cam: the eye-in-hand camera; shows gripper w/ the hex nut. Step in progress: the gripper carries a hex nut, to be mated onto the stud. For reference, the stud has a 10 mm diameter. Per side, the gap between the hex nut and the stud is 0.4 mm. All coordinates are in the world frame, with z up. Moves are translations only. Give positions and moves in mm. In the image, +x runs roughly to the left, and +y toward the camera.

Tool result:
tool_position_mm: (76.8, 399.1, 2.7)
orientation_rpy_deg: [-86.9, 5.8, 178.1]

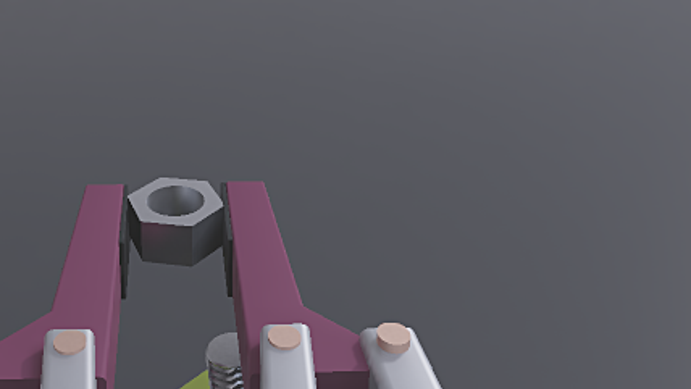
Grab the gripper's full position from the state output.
(76.8, 399.1, 2.7)
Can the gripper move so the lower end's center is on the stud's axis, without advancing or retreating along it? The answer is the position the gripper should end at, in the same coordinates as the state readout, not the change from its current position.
(69.2, 409.9, 2.7)
